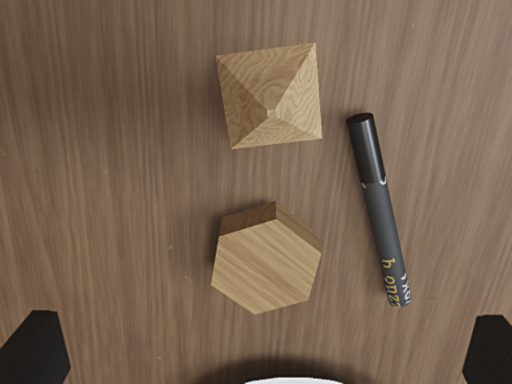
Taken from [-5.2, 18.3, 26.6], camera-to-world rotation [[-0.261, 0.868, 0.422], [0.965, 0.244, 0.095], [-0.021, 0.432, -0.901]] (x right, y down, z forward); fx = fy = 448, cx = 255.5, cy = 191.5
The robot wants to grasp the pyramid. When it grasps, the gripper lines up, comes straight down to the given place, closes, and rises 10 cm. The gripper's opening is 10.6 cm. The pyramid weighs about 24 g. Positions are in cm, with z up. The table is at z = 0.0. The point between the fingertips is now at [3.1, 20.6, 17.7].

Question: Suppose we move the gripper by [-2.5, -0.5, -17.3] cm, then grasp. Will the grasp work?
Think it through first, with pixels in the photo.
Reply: Open fingertips: [178, 92] and [359, 92]
Their height above the table: 0.4 cm
Way in: clear.
The fingers overlap it by 2.9 cm from their tips.
They meet a corner or a slope.
That's too steep for friction to hold.
Answer: No.

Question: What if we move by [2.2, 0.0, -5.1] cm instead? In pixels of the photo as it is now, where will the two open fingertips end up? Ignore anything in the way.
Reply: [114, 283] and [387, 286]
